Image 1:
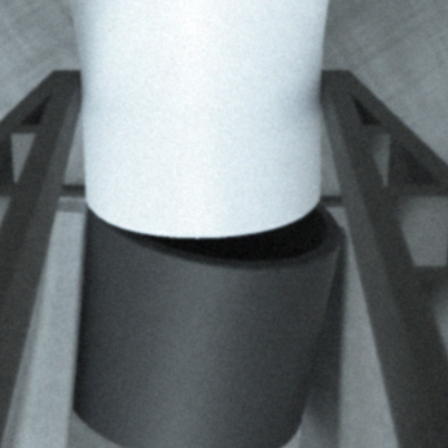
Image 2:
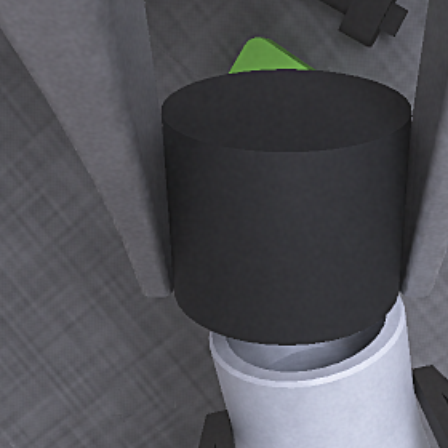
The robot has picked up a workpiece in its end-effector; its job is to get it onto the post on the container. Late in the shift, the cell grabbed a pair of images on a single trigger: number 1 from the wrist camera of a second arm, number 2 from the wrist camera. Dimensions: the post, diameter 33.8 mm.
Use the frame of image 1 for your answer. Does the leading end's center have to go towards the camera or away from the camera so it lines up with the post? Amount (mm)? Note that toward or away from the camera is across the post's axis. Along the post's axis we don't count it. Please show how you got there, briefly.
Image 1: leading end at (215, 209), post at (203, 197)
Image 2: leading end at (286, 286), post at (305, 319)
Let g be the gap along the axis, d the offset away from image 1's camera, and s the offset to the right in image 1
s ≈ 1.8 mm
In image 1 it looks 1.7 mm out along the axis: 0.95 g - 0.32 d = 1.7
In image 2 it looks 6.2 mm out along the axis: 0.81 g + 0.59 d - 0.04 s = 6.2
Solving: g = 3.7 mm, d = 5.6 mm
Answer: Towards, 5.6 mm

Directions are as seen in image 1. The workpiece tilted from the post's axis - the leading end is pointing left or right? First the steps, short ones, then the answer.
Leading end at (215, 209)
30 mm back along its center line: (184, 381)
If it were straight, that would be at (218, 390)
The difference has a component of 33.5 px left
At about 6.35 px/mm, that's 33.5 / 6.35 = 5.3 mm
Its rear end leans asin(5.3 / 30) = 10° that way, so its leading end points right
Answer: Right

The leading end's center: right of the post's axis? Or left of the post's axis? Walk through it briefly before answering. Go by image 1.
Leading end at (215, 209), post at (203, 197)
Gap along the axis ≈ 3.7 mm
Pushed straight on, it lands at (215, 185)
Its miss has a component of 12.3 px right
Scale that way ≈ 6.78 px/mm
Offset = 12.3 / 6.78 = 1.8 mm
Answer: Right

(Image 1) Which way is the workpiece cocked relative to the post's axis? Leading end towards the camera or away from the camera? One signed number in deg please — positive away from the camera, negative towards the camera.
-4
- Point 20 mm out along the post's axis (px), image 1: (205, 325)
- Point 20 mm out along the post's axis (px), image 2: (286, 218)
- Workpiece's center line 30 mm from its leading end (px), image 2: (286, 116)
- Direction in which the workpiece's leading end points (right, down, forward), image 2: [0.00, 0.84, 0.55]
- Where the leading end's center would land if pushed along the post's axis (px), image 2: (289, 303)
